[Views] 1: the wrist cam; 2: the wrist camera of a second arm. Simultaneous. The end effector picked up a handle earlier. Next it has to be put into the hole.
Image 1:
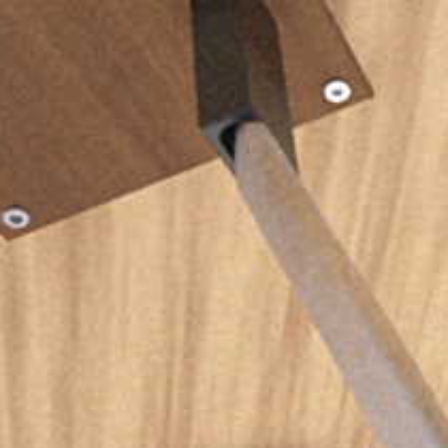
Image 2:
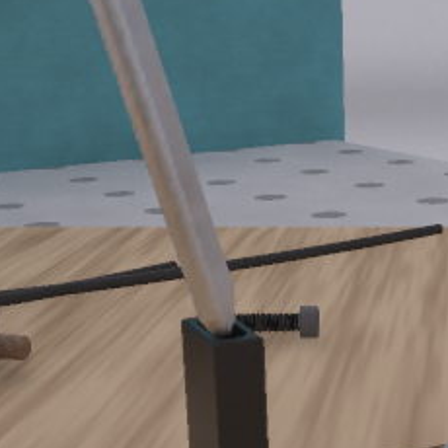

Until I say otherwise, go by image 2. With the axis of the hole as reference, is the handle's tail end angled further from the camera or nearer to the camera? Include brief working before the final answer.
If it were straight, the handle would be seen about 74° from end-on
It's seen about 68° from end-on
Its tail end leans 74 - 68 = 6° nearer to the camera, so its leading end points further from the camera
So: nearer
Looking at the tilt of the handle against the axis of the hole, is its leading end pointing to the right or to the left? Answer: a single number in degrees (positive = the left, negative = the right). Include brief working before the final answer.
Leading end at (224, 327)
30 mm back along its center line: (164, 145)
If it were straight, that would be at (214, 133)
The difference has a component of 50.6 px to the left
At about 6.84 px/mm, that's 50.6 / 6.84 = 7.4 mm
Its tail end leans asin(7.4 / 30) = 14° that way, so its leading end points to the right
So: -14
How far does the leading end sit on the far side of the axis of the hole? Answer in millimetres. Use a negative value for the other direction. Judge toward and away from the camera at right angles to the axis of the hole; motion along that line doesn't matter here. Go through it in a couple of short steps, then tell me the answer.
Image 2: leading end at (224, 327), hole at (221, 327)
Image 1: leading end at (244, 145), hole at (251, 156)
Let g be the gap along the axis, d the offset away from image 2's camera, and s the offset to the right in image 2
s ≈ 0.6 mm
In image 2 it looks 0.0 mm out along the axis: 0.96 g + 0.28 d = 0.0
In image 1 it looks -1.6 mm out along the axis: 0.65 g + 0.76 d + 0.05 s = -1.6
Solving: g = 0.8 mm, d = -2.9 mm
So: -2.9
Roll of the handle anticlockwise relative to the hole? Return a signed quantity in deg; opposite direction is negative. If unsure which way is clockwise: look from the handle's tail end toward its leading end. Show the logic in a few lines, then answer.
Across its leading end, its midline runs from (217, 328) to (232, 325)
Matched to the hole, that would run from (217, 330) to (231, 323)
So it's rolled about 32° clockwise
So: -32
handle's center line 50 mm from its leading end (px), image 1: (371, 358)
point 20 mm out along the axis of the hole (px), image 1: (261, 250)
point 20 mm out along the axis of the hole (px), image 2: (214, 202)
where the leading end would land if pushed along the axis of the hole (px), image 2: (225, 332)
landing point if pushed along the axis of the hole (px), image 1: (244, 142)
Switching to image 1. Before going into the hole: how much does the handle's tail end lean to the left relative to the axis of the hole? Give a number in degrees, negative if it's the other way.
-14
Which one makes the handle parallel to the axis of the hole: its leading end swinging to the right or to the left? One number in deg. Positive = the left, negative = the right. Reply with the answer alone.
-14
